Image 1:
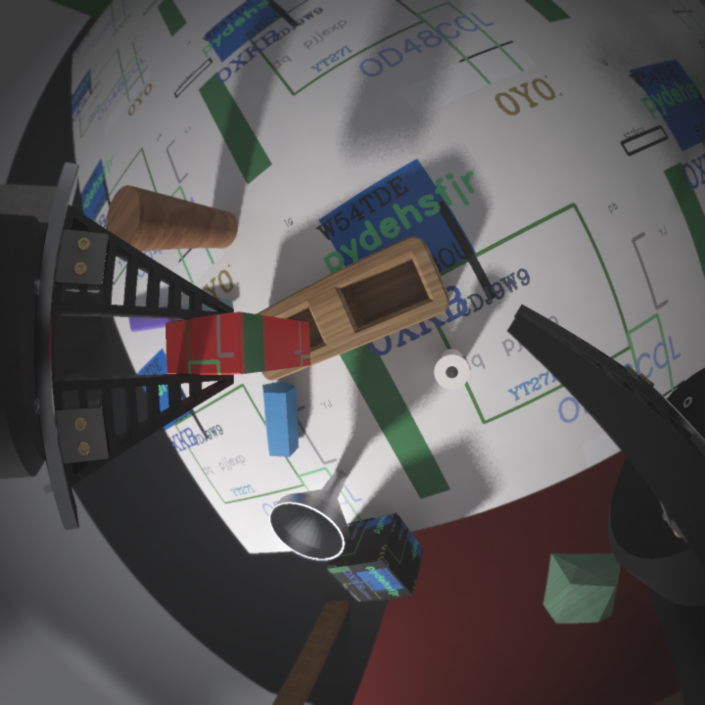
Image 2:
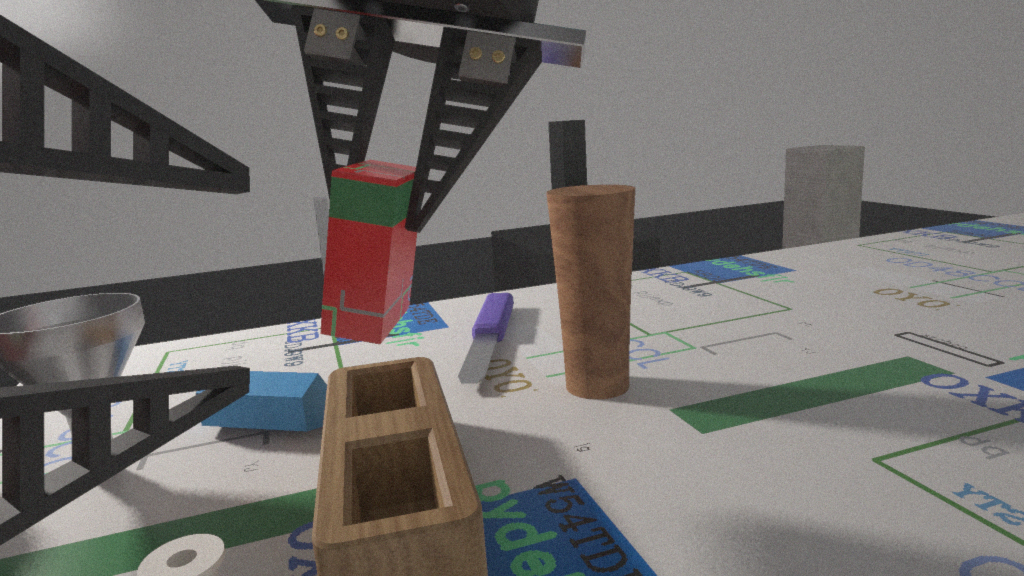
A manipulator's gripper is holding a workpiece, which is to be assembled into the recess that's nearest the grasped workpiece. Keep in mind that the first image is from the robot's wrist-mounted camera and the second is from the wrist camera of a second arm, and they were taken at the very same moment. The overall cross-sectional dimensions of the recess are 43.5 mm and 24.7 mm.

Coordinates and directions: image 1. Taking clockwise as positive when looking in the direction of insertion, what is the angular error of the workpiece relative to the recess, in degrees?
18.2°

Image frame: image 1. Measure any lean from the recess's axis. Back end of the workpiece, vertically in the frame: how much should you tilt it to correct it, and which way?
11.6°, down

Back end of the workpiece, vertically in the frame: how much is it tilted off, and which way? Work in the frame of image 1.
11.6°, up

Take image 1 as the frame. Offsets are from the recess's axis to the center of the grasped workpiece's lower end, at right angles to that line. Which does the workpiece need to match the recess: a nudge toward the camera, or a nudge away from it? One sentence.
It needs a nudge away from the camera.

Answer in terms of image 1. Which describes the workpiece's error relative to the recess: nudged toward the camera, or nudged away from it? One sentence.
It's nudged toward the camera.

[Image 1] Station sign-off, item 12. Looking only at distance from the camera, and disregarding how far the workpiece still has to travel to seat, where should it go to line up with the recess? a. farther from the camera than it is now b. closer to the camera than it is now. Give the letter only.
a

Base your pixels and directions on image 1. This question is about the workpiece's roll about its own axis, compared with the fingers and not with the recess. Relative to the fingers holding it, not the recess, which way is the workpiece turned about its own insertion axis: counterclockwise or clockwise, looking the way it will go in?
Counterclockwise

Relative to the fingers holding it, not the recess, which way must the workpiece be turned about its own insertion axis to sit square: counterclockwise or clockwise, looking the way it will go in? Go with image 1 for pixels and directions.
Clockwise

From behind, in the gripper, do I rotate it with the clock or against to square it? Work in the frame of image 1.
with

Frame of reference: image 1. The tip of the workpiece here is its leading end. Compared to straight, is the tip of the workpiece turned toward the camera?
No

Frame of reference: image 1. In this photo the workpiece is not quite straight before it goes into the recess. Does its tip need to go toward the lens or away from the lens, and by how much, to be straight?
Toward the lens, 4.2°

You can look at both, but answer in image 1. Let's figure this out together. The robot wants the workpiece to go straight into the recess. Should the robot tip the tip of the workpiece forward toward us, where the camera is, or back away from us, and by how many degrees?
Forward toward us, 4.2 degrees.
